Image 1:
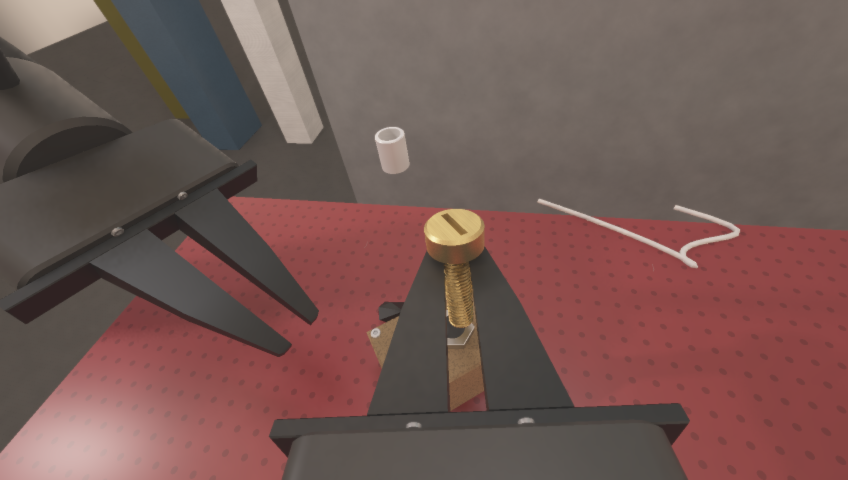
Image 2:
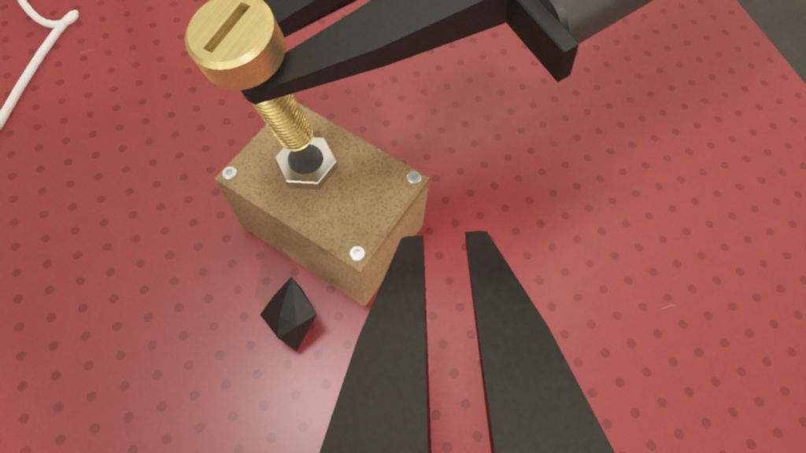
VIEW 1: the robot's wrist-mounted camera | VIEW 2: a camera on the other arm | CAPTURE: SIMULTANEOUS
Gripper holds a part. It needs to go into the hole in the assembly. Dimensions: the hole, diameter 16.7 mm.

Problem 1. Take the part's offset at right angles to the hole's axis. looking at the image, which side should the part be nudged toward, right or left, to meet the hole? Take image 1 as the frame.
left
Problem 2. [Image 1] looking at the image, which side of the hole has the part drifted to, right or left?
right
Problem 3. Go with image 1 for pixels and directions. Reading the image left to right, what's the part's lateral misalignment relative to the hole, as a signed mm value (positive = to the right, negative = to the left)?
+6 mm
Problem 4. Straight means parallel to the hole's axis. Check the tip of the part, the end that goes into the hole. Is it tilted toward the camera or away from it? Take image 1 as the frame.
Toward the camera
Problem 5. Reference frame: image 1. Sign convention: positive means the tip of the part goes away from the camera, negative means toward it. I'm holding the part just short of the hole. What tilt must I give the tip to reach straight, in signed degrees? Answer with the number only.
10.3
